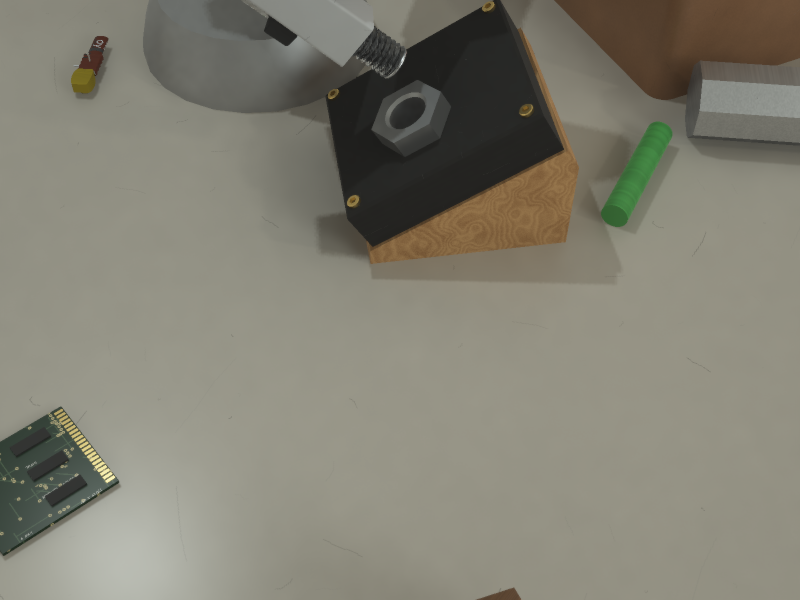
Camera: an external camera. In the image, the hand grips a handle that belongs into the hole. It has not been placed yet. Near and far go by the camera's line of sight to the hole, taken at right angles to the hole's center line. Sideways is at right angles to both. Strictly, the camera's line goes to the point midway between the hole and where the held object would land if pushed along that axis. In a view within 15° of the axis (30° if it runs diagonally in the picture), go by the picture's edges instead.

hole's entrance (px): [405, 110]
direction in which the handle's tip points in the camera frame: [0.78, 0.45, 0.43]
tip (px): [396, 63]
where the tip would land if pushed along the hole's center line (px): [410, 84]
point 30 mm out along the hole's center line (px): [370, 64]
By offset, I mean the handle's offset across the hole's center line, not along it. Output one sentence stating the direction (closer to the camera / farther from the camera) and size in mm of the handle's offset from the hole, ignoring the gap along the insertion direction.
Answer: The handle is 13 mm farther from the camera.
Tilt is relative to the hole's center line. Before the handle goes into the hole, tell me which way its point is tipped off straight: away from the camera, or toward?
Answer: Toward
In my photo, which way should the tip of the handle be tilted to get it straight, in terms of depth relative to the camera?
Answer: Away from the camera
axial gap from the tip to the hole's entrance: 13 mm
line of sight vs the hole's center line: 52.2 degrees
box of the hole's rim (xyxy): [387, 94, 423, 127]
